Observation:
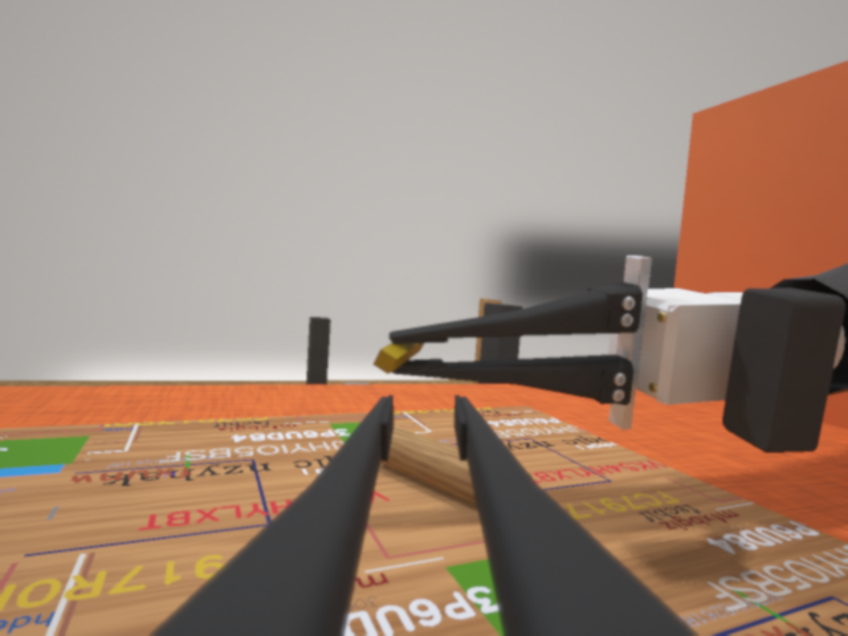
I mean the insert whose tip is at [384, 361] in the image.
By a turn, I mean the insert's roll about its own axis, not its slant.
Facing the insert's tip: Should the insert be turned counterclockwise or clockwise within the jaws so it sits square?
Counterclockwise
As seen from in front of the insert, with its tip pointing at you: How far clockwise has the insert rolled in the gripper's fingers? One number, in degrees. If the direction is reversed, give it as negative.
26
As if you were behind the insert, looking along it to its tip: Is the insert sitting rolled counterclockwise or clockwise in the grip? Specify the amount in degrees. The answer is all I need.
26° counterclockwise
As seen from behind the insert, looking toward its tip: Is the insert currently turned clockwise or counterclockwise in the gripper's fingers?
Counterclockwise
